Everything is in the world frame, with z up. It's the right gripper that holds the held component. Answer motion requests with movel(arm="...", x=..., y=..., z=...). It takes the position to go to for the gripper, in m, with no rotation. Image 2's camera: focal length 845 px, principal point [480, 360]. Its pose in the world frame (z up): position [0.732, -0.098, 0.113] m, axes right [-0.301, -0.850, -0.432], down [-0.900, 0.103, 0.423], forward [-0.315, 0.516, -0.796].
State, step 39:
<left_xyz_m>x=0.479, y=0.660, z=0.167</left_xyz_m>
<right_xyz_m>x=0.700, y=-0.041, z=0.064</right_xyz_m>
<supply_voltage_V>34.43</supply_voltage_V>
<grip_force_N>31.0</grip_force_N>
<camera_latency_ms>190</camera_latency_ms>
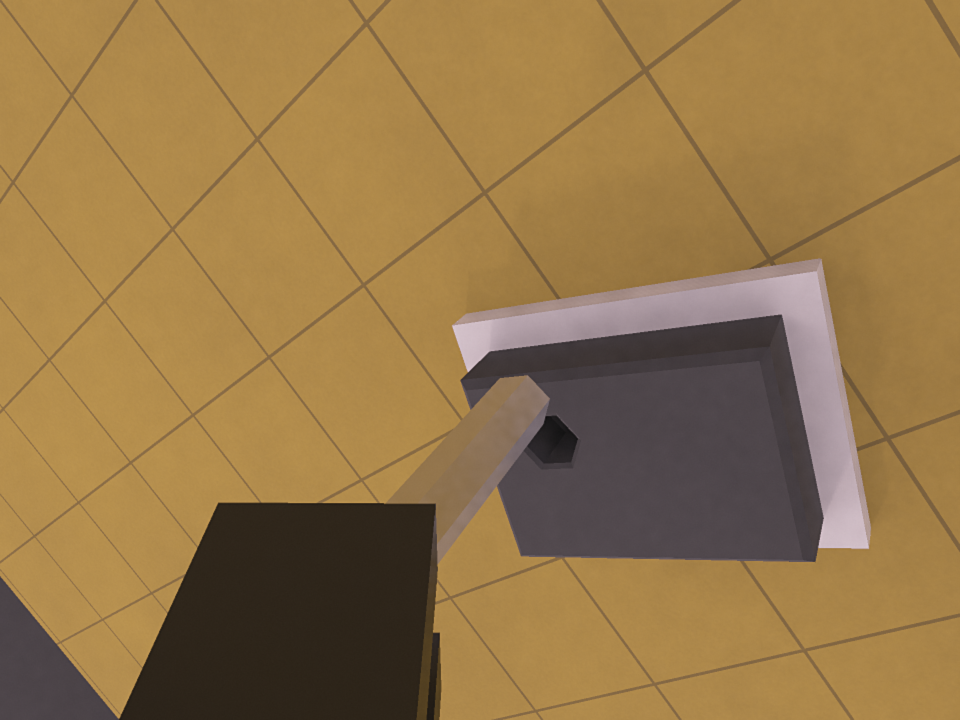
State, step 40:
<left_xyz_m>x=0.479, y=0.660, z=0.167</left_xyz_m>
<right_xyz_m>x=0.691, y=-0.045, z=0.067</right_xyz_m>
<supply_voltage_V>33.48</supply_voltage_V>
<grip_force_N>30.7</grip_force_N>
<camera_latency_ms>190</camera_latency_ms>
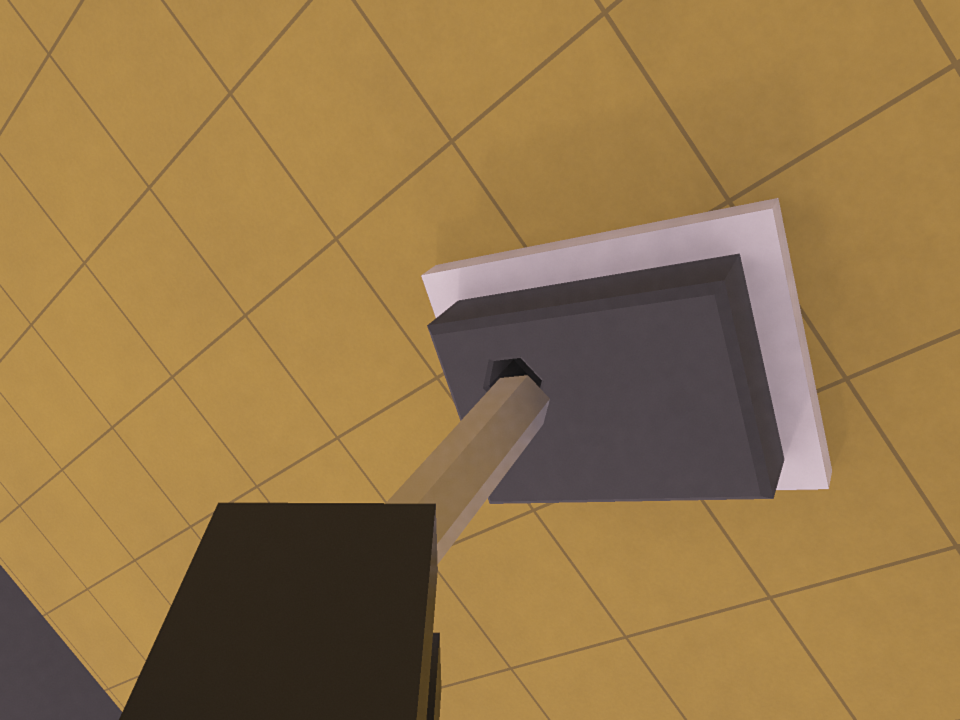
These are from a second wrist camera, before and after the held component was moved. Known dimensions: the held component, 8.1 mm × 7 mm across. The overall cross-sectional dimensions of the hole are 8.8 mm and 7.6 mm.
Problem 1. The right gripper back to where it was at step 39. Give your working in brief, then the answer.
Now at x=0.691, y=-0.045, z=0.067
Move by x=0.009, y=0.004, z=-0.003
x: 0.691 + 0.009 = 0.700
y: -0.045 + 0.004 = -0.041
z: 0.067 - 0.003 = 0.064
Final answer: movel(arm="right", x=0.700, y=-0.041, z=0.064)
